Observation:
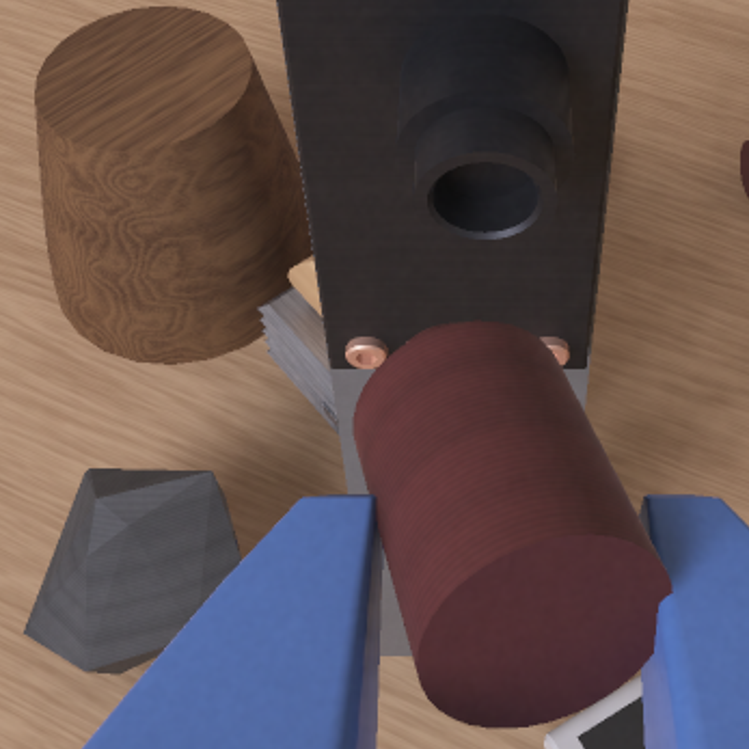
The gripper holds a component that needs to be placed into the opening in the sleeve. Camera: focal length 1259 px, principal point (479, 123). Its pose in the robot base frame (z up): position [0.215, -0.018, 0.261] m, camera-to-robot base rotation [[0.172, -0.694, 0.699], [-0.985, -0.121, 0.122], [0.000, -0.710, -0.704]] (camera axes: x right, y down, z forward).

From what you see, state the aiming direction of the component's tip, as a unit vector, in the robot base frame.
[0.87, 0.42, -0.27]
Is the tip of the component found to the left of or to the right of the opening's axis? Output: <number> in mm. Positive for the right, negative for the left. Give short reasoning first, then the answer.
Tip at (444, 367), opening at (485, 202)
Gap along the axis ≈ 24.8 mm
Pushed straight in, it lands at (449, 144)
Its miss has a component of 36.5 px to the left
Scale that way ≈ 10.44 px/mm
Offset = 36.5 / 10.44 = 3.5 mm
=> -3.5
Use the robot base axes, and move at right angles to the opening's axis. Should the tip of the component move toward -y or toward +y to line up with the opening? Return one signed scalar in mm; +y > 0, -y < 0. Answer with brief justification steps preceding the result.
Move to the right ≈ 3.5 mm, along [0.17, -0.99, -0.01]
Move further from the camera ≈ 8.1 mm, along [0.00, 0.01, -1.00]
y: 3.5 × -0.99 + 8.1 × 0.01 = -3.4 mm
=> -3.4
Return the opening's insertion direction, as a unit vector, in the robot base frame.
[0.99, 0.17, 0.00]
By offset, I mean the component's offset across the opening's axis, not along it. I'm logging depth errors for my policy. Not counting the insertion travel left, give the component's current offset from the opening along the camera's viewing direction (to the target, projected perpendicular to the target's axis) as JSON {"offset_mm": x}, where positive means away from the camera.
{"offset_mm": -8.1}
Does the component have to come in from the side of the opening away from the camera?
No
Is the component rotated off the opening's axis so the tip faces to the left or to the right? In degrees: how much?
15 degrees left
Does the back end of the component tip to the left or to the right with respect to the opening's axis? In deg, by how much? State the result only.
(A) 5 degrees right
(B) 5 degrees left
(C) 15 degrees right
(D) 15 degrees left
C
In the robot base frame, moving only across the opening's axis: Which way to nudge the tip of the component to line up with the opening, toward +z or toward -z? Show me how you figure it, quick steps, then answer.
Move to the right ≈ 3.5 mm, along [0.17, -0.99, -0.01]
Move further from the camera ≈ 8.1 mm, along [0.00, 0.01, -1.00]
z: 3.5 × -0.01 + 8.1 × -1.0 = -8.1 mm
=> -z
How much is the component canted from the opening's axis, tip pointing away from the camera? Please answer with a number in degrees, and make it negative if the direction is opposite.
+16
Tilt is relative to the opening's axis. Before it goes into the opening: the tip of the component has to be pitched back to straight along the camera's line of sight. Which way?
Toward the lens
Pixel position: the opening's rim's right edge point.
(538, 202)
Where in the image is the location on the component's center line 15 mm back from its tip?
(496, 502)
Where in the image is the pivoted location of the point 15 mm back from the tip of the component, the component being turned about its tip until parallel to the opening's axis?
(439, 545)
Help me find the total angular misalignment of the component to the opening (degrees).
22
